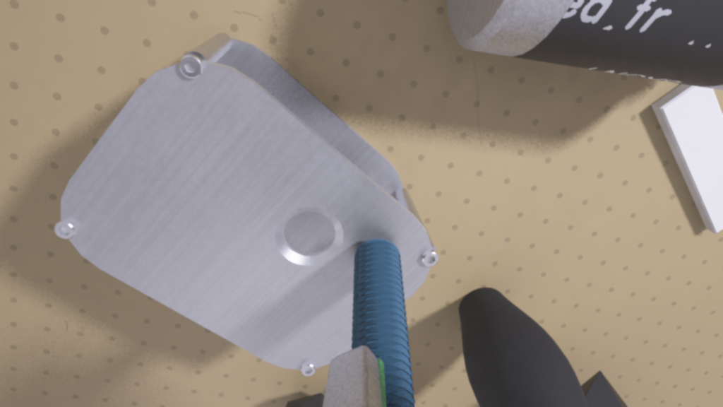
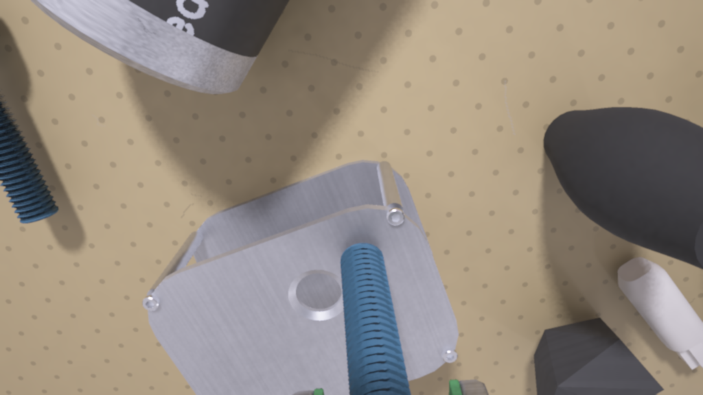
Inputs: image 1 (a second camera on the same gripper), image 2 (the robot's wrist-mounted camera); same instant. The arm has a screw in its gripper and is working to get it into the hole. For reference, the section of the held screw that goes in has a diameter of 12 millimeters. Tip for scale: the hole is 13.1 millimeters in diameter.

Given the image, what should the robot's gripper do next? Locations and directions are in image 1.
Swing the screw's back end 8° to the right and 6° toward the viewer, pivoting on its leading end. Shift the screw 16.3 mm to the left and 7.2 mm toward the viewer. Then guide it straight in.
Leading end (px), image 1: (377, 255)
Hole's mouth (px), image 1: (309, 237)
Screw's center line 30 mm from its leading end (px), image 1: (380, 352)
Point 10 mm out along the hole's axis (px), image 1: (310, 259)
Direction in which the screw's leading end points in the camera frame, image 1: [0.01, -0.55, 0.83]
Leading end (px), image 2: (361, 259)
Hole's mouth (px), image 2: (318, 295)
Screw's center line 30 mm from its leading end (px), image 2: (374, 350)
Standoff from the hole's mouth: 2.1 mm
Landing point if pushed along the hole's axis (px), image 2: (361, 255)
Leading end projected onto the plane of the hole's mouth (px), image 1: (376, 251)
